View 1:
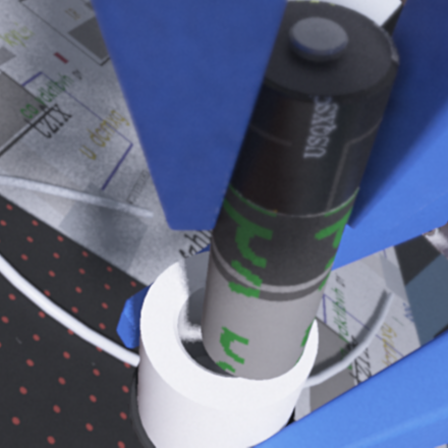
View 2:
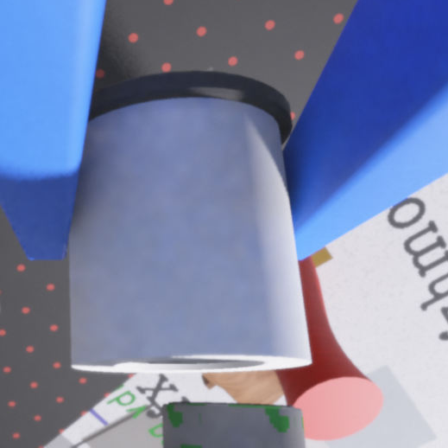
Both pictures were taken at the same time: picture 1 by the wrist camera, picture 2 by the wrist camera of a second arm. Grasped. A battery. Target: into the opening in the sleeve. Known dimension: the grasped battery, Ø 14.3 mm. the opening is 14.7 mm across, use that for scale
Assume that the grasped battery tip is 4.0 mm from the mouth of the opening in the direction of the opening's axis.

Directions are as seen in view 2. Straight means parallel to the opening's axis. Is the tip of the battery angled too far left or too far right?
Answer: Too far right

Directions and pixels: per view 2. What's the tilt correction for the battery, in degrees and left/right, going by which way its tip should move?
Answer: 2° left

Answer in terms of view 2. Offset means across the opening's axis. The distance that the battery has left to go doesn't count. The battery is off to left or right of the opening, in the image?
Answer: Right
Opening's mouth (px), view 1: [228, 324]
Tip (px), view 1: [252, 332]
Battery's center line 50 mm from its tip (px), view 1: [316, 45]
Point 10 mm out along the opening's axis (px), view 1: [237, 288]
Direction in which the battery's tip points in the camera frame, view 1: [0.01, 0.68, 0.74]
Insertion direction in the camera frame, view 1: [-0.01, 0.65, 0.76]
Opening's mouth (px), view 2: [186, 365]
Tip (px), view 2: [229, 404]
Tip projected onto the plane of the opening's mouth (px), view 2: [226, 365]
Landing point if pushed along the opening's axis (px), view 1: [249, 346]

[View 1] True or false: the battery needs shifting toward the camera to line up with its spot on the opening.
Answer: False
